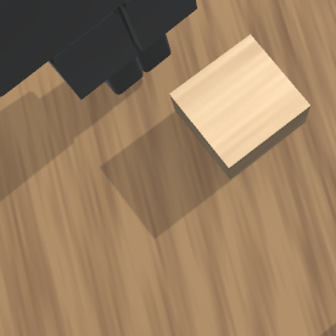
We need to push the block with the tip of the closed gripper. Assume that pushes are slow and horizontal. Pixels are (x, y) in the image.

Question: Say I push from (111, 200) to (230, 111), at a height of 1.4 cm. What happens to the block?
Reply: It slides along with almost no turn.
